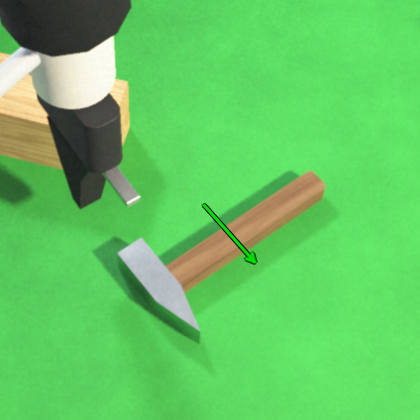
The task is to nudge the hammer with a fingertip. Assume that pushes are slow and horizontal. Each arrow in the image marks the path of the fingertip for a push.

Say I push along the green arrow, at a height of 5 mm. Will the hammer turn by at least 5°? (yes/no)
yes
